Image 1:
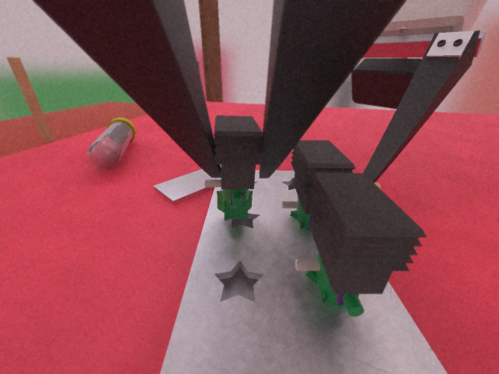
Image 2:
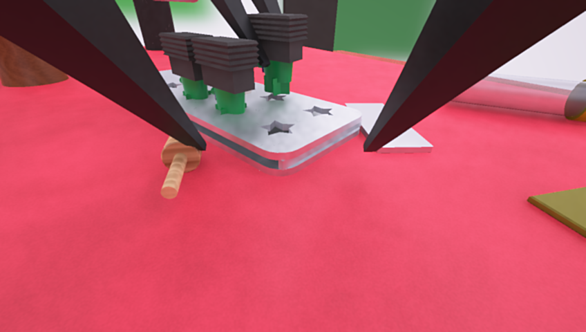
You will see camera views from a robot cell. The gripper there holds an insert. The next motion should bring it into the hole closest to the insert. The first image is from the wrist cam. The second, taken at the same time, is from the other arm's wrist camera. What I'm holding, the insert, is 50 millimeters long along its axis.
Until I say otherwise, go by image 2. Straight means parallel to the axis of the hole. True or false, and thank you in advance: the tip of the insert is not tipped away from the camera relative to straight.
False

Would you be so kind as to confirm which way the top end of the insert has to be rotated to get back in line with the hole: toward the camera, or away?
Away

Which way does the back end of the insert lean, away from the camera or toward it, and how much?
Toward the camera, 2 degrees.

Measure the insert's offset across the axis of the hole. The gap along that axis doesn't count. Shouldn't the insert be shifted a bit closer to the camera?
Yes

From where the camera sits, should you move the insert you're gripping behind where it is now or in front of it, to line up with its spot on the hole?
In front

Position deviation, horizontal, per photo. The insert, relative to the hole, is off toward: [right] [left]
Right

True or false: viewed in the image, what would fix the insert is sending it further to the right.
False
